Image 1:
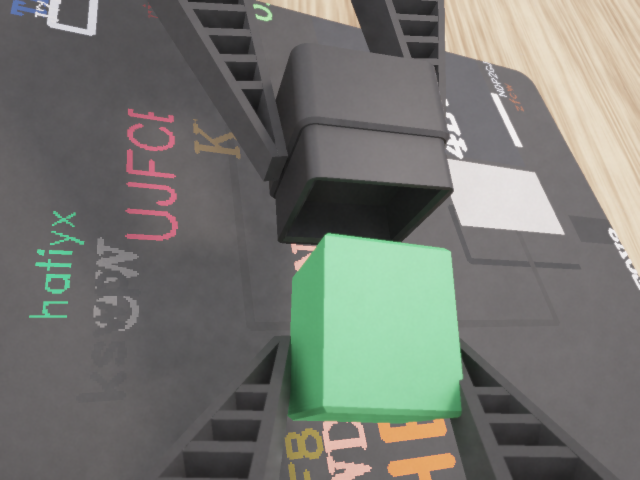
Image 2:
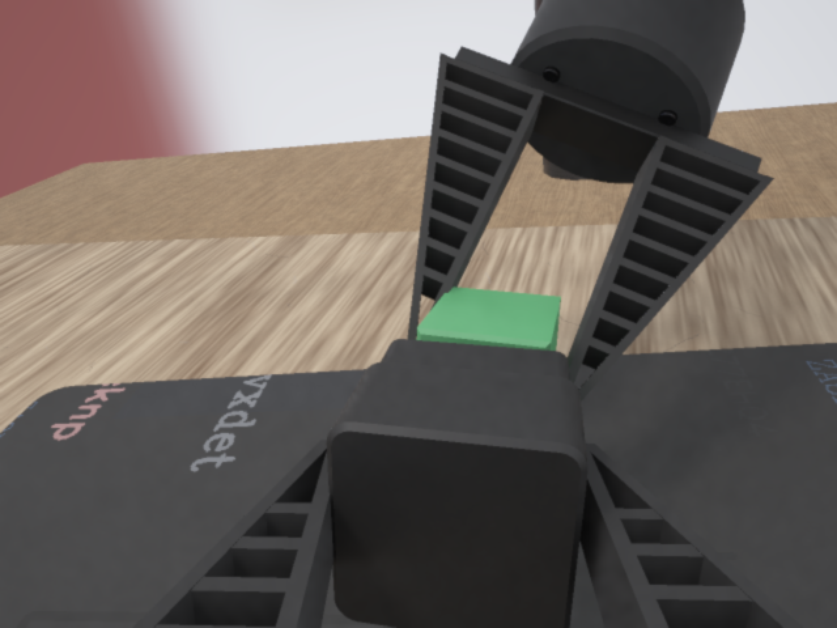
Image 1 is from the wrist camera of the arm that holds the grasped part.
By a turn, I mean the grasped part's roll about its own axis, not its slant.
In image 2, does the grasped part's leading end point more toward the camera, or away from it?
Toward
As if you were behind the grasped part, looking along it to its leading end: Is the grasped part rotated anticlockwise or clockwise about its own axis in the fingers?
Clockwise
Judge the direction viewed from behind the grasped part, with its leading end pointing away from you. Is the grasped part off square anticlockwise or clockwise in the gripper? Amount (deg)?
Clockwise, 19°
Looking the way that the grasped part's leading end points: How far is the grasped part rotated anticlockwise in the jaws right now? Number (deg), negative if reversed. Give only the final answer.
-19
